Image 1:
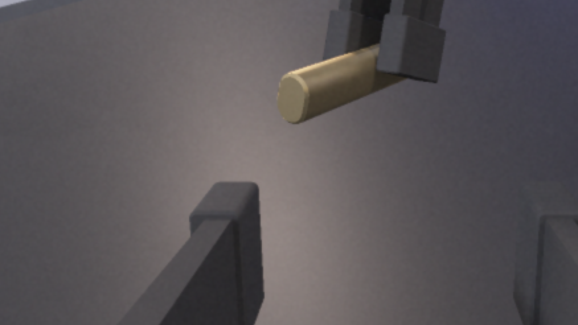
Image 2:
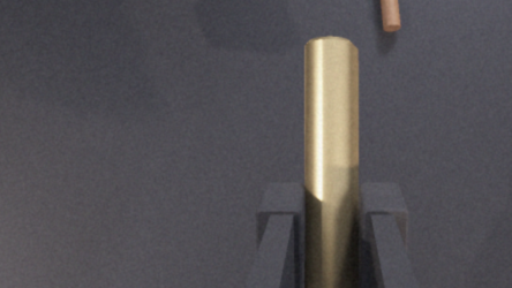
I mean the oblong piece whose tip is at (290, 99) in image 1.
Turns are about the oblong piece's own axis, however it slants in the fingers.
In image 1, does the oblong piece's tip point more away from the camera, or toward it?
Toward
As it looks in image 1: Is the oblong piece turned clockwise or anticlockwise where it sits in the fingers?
Clockwise
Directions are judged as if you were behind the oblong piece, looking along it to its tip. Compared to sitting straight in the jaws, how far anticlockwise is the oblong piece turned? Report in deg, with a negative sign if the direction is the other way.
17
